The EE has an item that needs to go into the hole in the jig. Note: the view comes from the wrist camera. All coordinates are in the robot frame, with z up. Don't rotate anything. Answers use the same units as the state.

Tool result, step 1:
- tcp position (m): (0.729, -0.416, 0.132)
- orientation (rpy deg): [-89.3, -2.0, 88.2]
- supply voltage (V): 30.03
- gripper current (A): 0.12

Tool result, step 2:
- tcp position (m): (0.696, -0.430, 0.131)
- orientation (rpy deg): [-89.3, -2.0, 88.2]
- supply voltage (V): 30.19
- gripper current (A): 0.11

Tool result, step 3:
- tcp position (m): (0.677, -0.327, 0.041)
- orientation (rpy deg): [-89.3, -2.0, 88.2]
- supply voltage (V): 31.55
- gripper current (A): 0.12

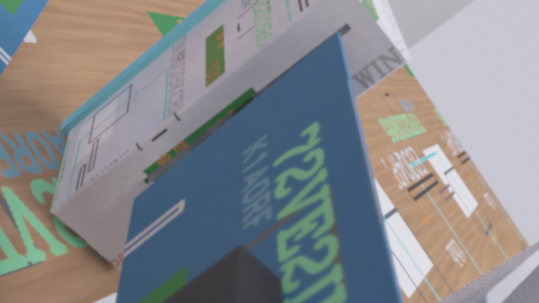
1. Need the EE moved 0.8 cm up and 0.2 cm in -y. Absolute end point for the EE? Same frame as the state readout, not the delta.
(0.677, -0.329, 0.049)
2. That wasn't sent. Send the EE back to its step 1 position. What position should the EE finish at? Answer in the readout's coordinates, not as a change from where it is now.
(0.729, -0.416, 0.132)
